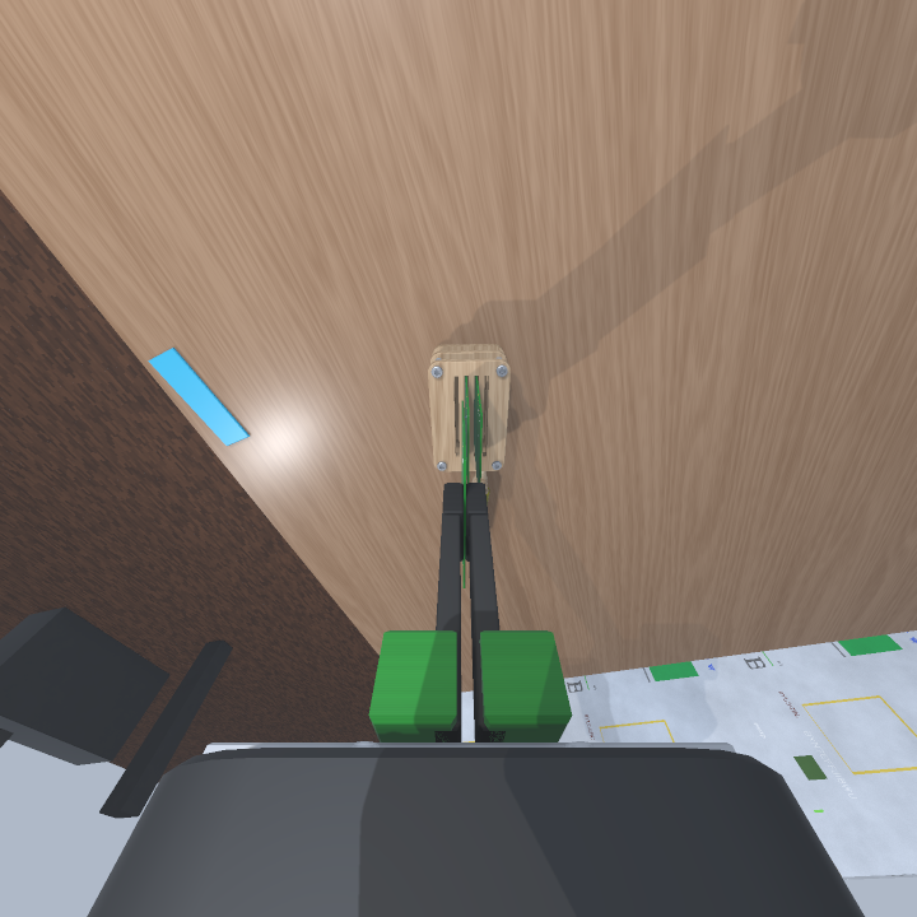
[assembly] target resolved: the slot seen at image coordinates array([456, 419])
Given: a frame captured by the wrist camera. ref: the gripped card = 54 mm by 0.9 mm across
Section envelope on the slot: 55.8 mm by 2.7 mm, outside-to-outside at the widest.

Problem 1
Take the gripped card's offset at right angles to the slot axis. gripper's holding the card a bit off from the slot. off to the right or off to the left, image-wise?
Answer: to the right
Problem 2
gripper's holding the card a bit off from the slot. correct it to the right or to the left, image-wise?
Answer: to the left
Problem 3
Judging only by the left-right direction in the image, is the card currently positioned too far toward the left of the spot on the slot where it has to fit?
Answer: No
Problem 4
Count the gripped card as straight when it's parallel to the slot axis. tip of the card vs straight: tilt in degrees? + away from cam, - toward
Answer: +9.9°
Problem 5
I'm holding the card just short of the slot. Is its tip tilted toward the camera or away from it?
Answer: Away from the camera.
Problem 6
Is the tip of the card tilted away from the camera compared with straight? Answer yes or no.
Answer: yes
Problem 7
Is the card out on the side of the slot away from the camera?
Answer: Yes
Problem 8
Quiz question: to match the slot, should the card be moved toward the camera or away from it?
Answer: Toward it
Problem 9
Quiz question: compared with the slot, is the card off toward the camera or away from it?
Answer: Away from it
